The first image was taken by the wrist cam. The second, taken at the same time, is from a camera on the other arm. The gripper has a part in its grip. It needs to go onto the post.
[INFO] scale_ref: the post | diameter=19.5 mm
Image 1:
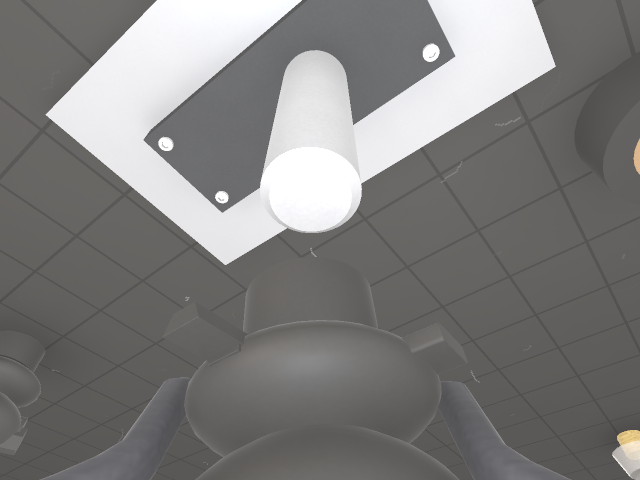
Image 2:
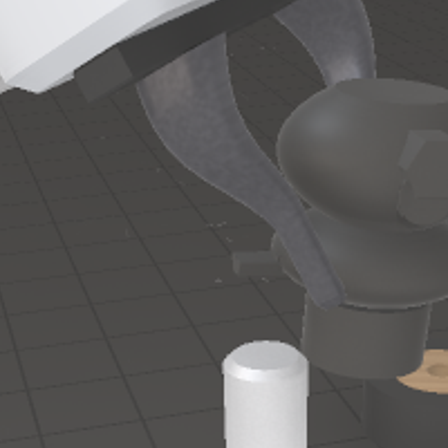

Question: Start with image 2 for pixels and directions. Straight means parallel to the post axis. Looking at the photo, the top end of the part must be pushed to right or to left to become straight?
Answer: left
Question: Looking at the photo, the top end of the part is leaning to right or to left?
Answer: right
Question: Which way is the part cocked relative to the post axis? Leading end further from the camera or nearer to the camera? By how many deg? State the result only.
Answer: 2° nearer
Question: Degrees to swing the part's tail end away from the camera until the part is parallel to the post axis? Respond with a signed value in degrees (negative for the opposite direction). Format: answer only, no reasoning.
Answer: -2
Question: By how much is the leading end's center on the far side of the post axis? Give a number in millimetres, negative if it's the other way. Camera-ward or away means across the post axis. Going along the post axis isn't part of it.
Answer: -8
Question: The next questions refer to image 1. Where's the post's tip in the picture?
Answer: (310, 199)
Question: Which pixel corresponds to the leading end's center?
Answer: (308, 299)
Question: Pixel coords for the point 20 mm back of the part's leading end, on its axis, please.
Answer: (313, 386)
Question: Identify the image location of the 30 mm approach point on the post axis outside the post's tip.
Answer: (305, 326)
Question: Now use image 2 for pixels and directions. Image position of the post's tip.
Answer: (265, 355)
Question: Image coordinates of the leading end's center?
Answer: (361, 354)
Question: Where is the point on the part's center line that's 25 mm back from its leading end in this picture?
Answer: (375, 245)
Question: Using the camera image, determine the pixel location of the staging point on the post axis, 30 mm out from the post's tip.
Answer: (263, 229)
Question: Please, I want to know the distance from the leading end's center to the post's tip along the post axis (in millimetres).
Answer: 4
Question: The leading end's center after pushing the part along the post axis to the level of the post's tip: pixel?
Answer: (361, 371)
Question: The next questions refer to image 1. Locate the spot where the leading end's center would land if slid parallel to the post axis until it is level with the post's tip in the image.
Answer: (309, 285)
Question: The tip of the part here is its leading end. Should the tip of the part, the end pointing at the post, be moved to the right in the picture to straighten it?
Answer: Yes
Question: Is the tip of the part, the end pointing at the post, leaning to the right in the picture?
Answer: No
